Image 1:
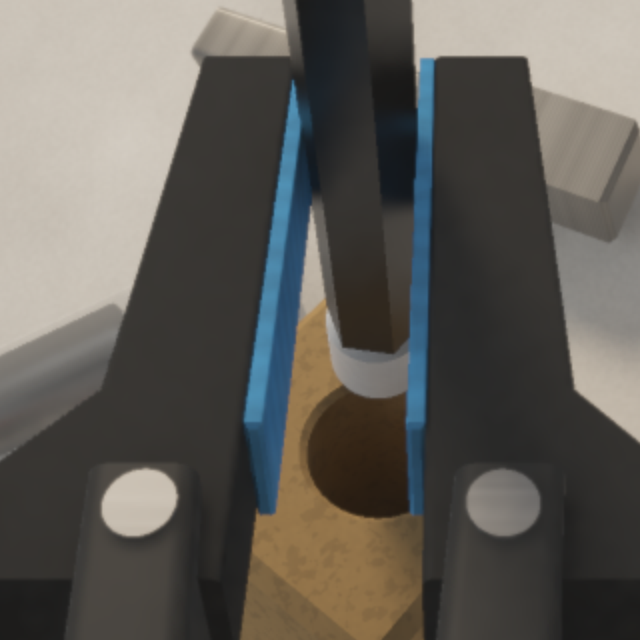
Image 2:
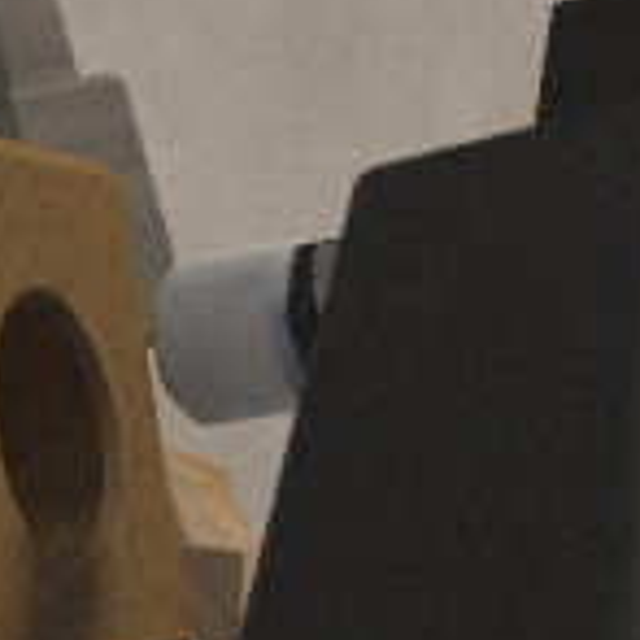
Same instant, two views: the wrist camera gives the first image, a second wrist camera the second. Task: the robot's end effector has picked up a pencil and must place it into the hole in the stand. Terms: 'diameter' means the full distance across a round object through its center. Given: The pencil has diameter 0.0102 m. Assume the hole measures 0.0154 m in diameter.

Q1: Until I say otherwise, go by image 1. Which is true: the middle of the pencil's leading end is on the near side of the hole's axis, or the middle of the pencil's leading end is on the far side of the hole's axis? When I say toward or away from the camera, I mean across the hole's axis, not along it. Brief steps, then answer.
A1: Image 1: leading end at (381, 357), hole at (380, 445)
Image 2: leading end at (183, 344), hole at (59, 428)
Let g be the gap along the axis, d the offset away from image 1's camera, and s the offset to the right in image 1
s ≈ 0.7 mm
In image 1 it looks 8.6 mm out along the axis: 0.52 g + 0.85 d = 8.6
In image 2 it looks 8.1 mm out along the axis: 0.91 g + 0.32 d + 0.26 s = 8.1
Solving: g = 6.6 mm, d = 6.1 mm
Final answer: Far side
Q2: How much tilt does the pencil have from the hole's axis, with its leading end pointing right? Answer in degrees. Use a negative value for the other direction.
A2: 1
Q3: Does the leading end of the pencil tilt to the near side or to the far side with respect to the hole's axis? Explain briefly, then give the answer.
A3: If it were straight, the pencil would be seen about 35° from end-on
It's seen about 29° from end-on
Its rear end leans 35 - 29 = 6° to the near side, so its leading end points to the far side
Final answer: Far side
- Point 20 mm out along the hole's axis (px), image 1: (372, 328)
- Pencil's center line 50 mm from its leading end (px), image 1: (349, 36)
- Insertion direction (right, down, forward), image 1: [0.00, 0.76, 0.65]
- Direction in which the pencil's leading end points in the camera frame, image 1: [0.01, 0.69, 0.72]
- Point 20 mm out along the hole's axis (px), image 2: (376, 357)
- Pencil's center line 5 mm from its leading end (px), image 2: (258, 332)
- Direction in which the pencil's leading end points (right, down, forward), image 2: [-0.94, 0.20, 0.28]
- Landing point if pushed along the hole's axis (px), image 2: (83, 367)
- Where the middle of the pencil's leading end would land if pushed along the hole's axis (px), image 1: (383, 393)
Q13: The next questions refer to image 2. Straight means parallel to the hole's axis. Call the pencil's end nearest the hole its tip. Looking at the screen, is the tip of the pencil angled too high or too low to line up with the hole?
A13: Too high
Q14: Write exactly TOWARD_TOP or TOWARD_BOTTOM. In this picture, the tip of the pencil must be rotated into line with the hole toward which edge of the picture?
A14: TOWARD_BOTTOM
